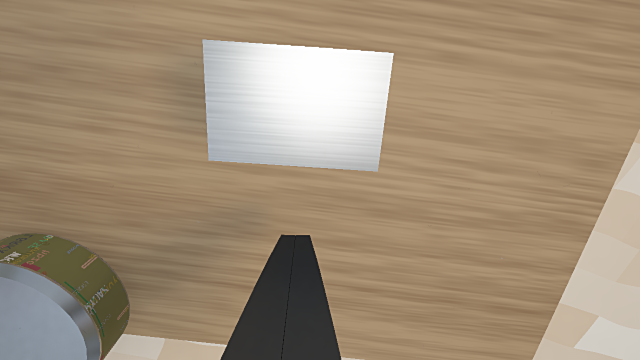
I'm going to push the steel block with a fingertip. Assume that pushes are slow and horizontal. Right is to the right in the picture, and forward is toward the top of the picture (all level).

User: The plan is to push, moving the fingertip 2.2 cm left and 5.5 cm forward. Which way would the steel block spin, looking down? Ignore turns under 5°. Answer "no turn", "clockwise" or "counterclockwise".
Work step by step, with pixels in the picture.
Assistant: The push goes from (296, 244) to (232, 115).
In the picture, it goes mostly up.
The center of mass is at (300, 101).
The push's line passes left of the center of mass.
Pushing up, left of the center of mass, turns it clockwise.
Answer: clockwise

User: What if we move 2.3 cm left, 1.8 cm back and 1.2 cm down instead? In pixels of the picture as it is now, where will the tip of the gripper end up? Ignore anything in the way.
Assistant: (252, 263)

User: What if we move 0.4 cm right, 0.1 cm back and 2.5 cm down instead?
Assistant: (308, 220)

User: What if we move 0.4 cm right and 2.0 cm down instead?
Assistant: (307, 223)

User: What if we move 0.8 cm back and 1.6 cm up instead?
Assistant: (293, 284)

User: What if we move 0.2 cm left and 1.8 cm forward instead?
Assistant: (291, 206)

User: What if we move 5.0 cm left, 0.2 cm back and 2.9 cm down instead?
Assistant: (204, 219)

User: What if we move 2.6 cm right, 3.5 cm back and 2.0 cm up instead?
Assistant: (358, 347)
